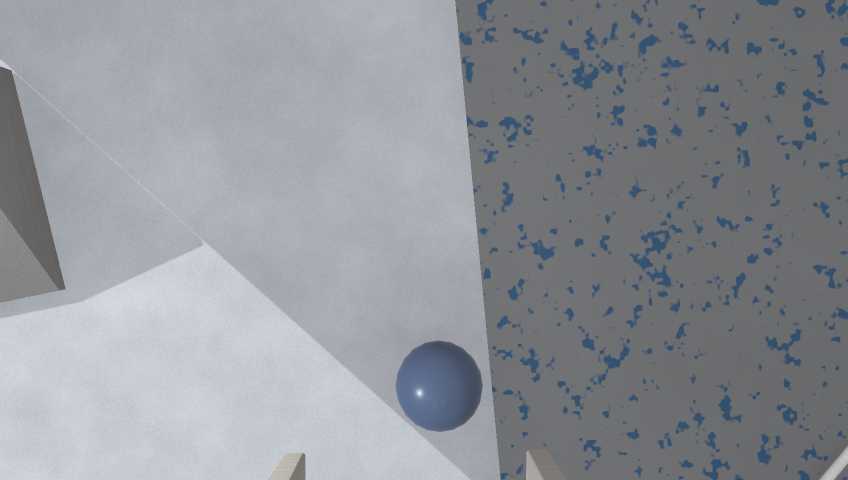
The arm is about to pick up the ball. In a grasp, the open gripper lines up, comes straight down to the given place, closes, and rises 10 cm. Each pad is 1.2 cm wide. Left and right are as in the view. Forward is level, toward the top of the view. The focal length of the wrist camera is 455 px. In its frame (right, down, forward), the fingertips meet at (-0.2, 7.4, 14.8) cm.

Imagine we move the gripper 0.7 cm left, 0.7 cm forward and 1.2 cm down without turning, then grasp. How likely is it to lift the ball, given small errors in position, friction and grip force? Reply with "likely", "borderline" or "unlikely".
unlikely

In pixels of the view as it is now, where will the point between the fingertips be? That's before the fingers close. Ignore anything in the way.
(396, 429)
